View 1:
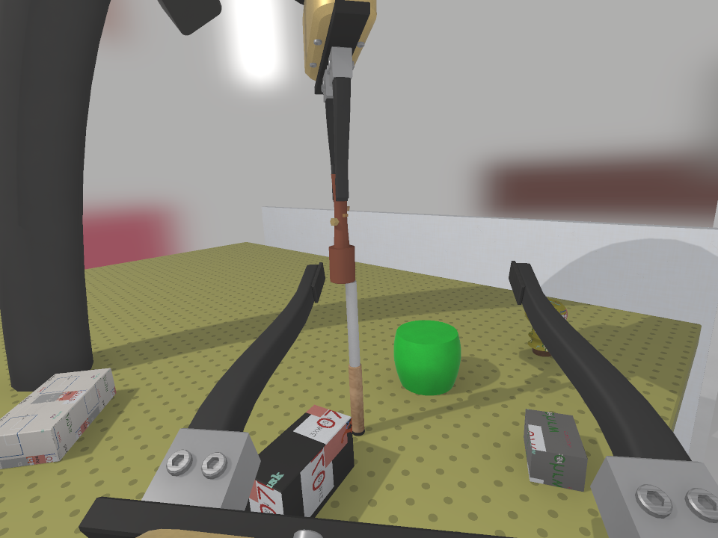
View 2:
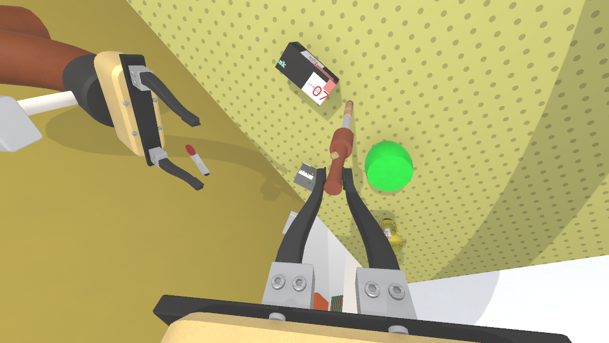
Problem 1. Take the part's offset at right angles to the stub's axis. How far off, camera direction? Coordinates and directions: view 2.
5.8 mm too close to the camera.
